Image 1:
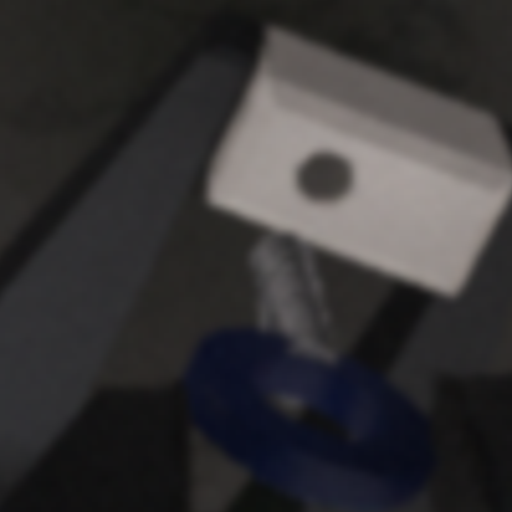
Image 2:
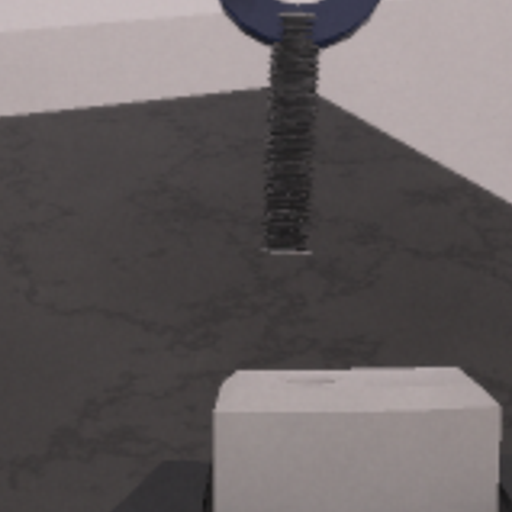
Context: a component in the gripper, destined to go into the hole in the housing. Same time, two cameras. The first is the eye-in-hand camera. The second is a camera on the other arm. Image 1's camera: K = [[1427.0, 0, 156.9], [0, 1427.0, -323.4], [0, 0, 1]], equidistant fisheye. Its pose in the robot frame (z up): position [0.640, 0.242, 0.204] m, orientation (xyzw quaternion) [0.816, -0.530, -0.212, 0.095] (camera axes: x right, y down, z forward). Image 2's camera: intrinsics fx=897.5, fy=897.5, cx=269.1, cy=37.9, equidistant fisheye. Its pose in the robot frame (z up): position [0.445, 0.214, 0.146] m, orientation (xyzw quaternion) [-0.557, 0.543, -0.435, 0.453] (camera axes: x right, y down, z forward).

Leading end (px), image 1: [283, 255]
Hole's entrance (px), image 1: [325, 178]
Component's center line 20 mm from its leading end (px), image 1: [297, 340]
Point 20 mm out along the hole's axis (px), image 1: [329, 253]
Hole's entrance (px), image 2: [310, 378]
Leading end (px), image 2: [284, 254]
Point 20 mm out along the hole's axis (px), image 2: [311, 208]
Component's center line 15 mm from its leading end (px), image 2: [291, 121]
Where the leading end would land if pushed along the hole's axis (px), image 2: [283, 385]
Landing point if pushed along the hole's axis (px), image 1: [283, 200]
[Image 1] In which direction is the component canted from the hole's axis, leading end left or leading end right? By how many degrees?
4° left
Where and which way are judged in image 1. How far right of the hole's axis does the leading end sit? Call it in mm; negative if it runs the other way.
-5
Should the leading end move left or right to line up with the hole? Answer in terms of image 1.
Right
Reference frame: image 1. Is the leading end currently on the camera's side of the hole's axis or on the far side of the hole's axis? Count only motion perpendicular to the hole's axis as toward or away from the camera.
Far side
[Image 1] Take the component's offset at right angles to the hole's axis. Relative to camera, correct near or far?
Near
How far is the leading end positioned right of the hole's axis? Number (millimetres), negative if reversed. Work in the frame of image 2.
-3
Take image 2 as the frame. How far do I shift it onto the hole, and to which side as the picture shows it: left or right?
3 mm to the right
